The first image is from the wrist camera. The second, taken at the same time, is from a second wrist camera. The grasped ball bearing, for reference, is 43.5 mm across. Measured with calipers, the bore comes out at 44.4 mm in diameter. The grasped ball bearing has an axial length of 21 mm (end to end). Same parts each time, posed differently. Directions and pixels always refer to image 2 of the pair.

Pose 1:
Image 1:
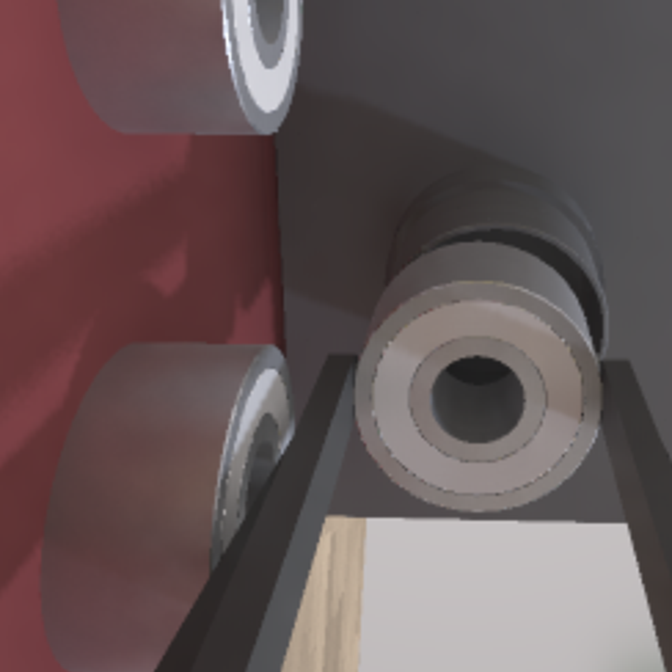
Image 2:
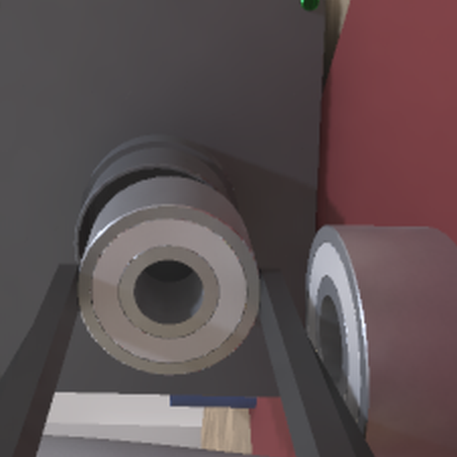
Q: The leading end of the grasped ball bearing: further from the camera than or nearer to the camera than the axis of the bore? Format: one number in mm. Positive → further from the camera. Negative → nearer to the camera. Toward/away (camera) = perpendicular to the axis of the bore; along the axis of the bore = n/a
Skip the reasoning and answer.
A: -0.3
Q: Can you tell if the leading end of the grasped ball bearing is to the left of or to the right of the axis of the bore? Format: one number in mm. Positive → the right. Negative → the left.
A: 3.4
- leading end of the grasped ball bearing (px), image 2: (169, 253)
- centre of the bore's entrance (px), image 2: (157, 245)
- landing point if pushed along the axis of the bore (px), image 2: (169, 244)

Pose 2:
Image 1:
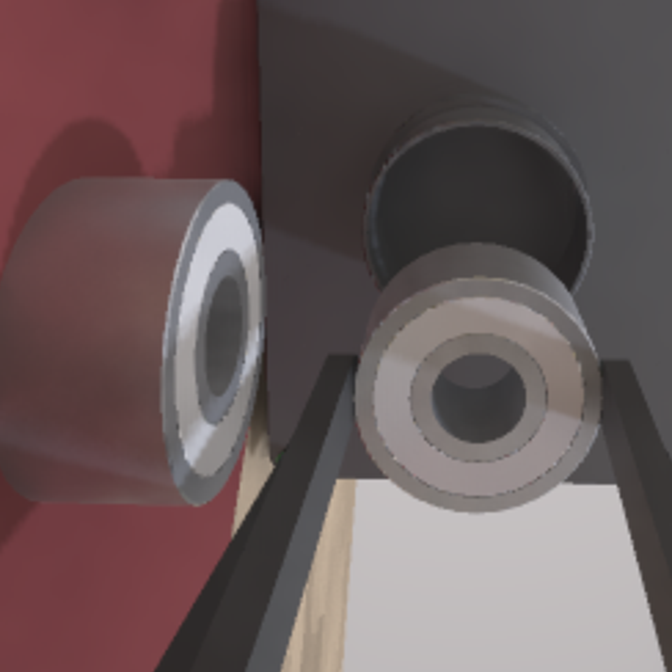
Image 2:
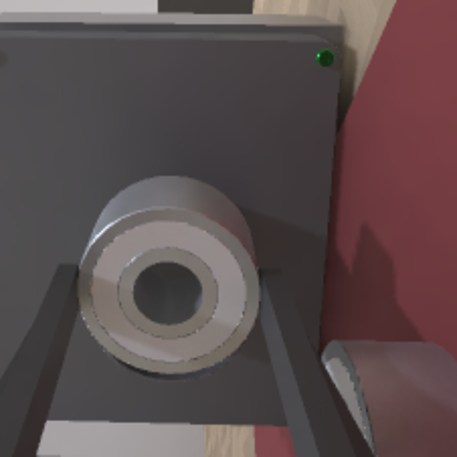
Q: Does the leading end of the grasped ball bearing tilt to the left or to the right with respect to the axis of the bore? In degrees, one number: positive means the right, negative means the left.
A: 2
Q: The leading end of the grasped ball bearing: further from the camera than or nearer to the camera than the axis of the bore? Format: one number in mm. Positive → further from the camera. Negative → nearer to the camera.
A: -21.8
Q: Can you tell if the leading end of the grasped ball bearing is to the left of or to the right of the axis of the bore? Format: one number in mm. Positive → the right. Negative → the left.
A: 0.2
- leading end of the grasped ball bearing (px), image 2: (171, 252)
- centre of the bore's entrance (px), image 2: (170, 312)
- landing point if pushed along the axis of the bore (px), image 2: (171, 242)
